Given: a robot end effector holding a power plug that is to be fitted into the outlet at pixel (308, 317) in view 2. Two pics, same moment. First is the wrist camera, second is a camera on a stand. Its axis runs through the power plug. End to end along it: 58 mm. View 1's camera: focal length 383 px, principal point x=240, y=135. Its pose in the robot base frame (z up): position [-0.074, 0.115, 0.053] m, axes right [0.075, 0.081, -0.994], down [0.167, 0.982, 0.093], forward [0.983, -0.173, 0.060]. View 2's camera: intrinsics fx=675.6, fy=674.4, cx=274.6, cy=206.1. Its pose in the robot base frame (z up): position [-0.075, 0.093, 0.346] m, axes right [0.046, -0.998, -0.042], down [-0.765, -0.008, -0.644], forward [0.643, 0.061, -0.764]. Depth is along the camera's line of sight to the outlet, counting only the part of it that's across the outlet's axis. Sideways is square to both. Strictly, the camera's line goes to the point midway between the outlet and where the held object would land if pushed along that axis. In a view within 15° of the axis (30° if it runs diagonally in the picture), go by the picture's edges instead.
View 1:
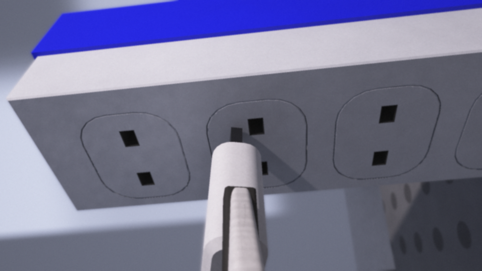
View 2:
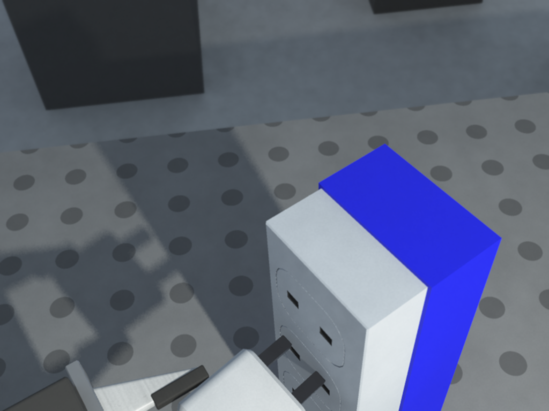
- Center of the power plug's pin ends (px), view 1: x=232, y=157
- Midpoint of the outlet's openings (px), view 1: x=138, y=159
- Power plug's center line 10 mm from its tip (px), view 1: x=232, y=174
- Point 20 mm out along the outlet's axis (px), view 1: x=127, y=200
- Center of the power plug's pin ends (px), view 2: x=303, y=358
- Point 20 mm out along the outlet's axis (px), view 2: x=269, y=344
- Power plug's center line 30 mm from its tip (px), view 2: x=254, y=401
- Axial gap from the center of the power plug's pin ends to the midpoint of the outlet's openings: 1.7 mm
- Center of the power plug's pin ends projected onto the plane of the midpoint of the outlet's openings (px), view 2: x=306, y=356
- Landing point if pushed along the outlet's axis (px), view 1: x=232, y=154

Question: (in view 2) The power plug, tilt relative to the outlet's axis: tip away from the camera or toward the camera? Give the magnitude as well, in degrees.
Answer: Away, 3°

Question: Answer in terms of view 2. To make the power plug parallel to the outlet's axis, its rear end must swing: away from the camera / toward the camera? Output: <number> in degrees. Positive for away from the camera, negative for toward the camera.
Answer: 3

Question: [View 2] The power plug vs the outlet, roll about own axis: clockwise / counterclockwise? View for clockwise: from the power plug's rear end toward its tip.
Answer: Clockwise

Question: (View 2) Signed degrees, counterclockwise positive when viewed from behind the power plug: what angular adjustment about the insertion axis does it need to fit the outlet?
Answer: +13

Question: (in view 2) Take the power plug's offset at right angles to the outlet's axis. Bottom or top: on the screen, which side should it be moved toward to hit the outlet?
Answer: top

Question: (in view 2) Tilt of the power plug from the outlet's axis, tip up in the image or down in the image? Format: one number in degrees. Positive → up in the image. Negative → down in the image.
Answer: 6

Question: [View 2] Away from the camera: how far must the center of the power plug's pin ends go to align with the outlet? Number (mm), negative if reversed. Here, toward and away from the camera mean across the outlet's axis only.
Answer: -34.1

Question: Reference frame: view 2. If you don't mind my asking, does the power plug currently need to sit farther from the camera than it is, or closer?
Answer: closer

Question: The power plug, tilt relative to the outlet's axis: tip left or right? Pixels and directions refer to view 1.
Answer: Right

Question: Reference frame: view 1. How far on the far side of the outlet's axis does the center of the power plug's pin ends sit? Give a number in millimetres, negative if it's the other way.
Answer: -9.1

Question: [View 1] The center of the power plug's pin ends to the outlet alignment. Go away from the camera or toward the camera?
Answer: Away
